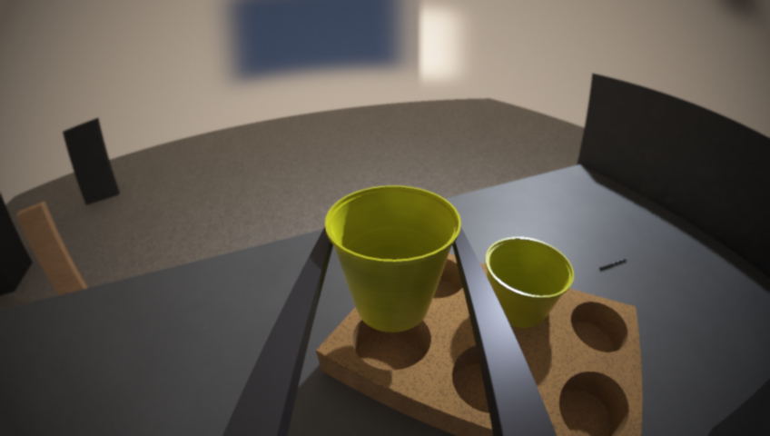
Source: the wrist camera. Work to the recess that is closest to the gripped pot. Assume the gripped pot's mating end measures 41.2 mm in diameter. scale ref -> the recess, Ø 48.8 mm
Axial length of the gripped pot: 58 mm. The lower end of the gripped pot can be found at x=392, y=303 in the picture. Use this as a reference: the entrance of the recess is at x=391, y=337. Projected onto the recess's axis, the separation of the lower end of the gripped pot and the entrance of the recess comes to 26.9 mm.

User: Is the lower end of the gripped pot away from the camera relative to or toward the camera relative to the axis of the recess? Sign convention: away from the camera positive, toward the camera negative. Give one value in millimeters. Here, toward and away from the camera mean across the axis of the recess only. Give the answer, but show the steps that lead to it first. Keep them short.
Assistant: Lower end at x=392, y=303, recess at x=391, y=337
Gap along the axis ≈ 26.9 mm
Pushed straight in, it lands at x=392, y=332
Its miss has a component of 5.1 px away from the camera
Scale that way ≈ 1.25 px/mm
Offset = 5.1 / 1.25 = 4.1 mm
So: 4.1
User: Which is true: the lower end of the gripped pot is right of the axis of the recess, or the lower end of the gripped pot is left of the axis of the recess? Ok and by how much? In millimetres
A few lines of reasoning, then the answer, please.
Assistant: Lower end at x=392, y=303, recess at x=391, y=337
Gap along the axis ≈ 26.9 mm
Pushed straight in, it lands at x=392, y=332
Its miss has a component of 0.5 px right
Scale that way ≈ 1.61 px/mm
Offset = 0.5 / 1.61 = 0.3 mm
So: right, 0.3 mm
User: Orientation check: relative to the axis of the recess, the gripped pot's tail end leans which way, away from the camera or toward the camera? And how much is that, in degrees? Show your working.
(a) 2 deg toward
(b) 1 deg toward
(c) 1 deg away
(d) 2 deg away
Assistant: If it were straight, the gripped pot would be seen about 43° from end-on
It's seen about 41° from end-on
Its tail end leans 43 - 41 = 2° toward the camera, so its lower end points away from the camera
So: a
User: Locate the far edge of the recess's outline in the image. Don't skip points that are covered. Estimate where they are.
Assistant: x=392, y=308
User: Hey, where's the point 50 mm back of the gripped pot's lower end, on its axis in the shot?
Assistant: x=392, y=231
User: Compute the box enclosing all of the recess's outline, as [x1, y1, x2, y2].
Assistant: [352, 308, 431, 370]
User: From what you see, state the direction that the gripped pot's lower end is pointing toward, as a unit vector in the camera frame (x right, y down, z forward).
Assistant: [0.02, 0.85, 0.53]
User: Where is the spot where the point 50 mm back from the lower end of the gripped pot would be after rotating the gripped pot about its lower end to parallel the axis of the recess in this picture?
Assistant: x=393, y=229
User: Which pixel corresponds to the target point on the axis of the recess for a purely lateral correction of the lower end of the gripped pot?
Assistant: x=392, y=308
